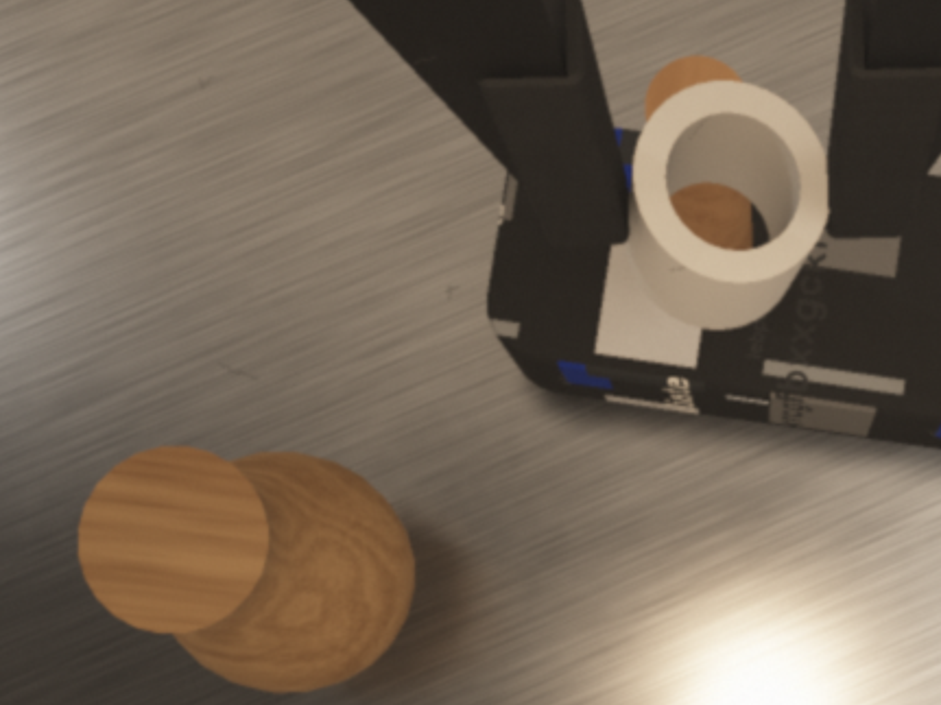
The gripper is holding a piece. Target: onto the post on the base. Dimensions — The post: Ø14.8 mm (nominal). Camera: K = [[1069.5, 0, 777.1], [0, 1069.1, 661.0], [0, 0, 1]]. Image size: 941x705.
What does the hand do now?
Tilt the piece's top 10 deg left and 4 deg farther from the camera, pivoting on its leading end. Shift the piece 24.0 mm farther from the camera. Then slide it straight on.
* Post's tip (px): [696, 106]
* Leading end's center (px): [711, 242]
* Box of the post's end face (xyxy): [644, 55, 749, 157]
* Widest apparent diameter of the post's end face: 104 px
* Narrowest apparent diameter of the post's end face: 101 px
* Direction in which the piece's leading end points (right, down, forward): [-0.20, -0.01, 0.98]
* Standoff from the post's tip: 9.6 mm
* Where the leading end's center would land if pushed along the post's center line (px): [715, 272]
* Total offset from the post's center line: 24.0 mm
